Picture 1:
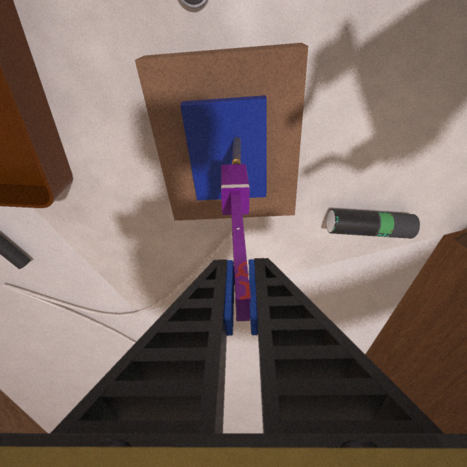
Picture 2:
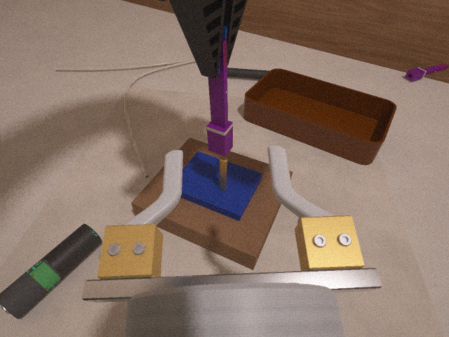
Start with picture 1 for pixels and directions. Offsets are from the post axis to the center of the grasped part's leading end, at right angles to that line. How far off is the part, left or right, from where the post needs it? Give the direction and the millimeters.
1.2 mm left
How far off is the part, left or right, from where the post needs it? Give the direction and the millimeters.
1.2 mm left
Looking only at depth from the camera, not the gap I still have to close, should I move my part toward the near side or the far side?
Toward the near side.
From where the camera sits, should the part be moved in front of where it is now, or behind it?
in front
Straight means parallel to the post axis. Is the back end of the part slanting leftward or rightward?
It slants rightward.
